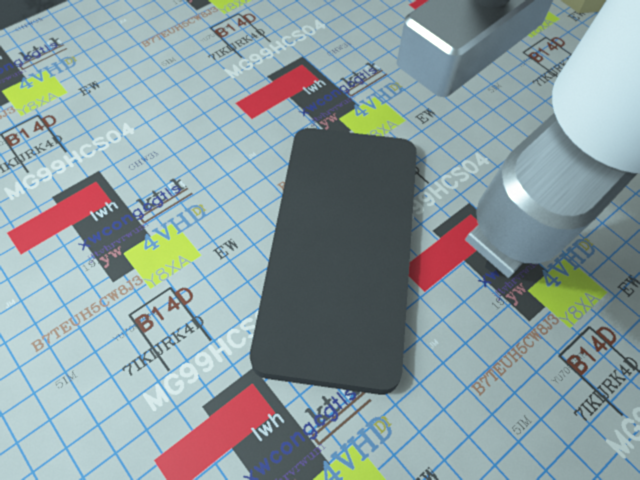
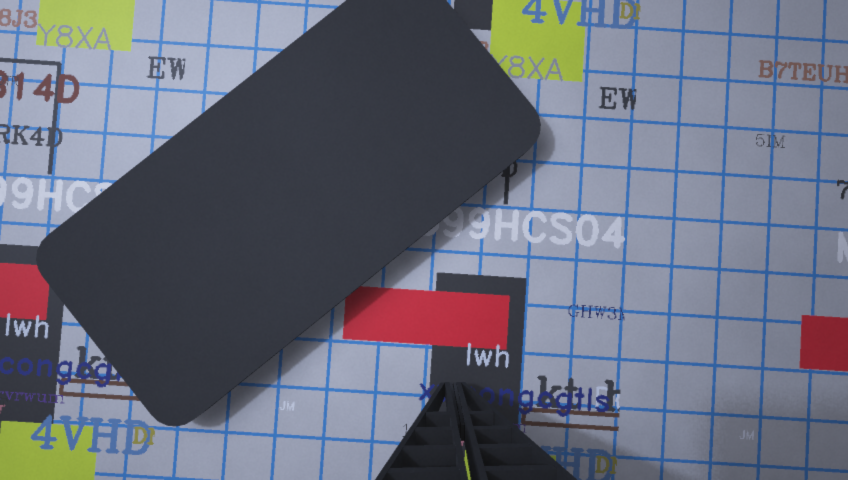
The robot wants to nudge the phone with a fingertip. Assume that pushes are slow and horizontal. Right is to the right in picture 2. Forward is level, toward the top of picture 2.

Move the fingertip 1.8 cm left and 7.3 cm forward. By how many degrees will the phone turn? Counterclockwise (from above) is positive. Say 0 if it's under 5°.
16

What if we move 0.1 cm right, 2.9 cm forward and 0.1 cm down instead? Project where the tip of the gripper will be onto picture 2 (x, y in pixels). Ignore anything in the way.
(455, 304)
